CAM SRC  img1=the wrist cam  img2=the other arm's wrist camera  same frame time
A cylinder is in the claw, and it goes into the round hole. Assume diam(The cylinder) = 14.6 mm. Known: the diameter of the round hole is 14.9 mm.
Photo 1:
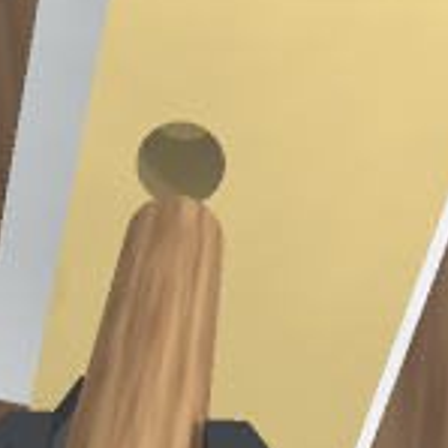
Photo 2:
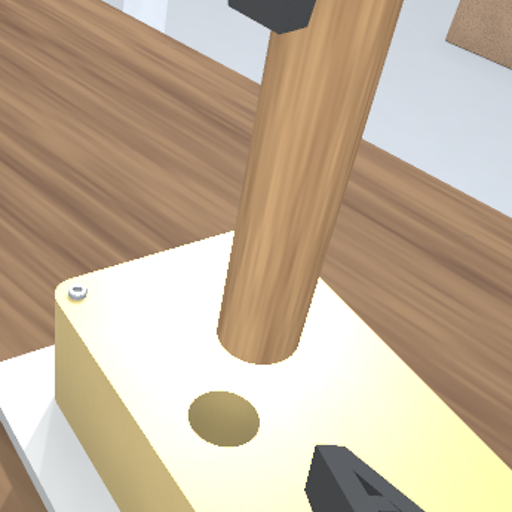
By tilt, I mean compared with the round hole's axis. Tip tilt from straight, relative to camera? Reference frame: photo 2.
2.1° away from the camera.

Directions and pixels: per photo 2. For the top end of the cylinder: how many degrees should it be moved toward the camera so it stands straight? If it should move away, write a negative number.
-2.1°

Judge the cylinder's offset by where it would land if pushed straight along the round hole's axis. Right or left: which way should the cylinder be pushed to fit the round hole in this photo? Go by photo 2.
It should be pushed to the left.

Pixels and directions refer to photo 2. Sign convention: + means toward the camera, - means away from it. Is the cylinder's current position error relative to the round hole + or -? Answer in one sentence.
The error is +.

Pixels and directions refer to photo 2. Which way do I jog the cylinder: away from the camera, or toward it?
away

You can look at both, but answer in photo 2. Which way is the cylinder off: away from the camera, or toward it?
toward
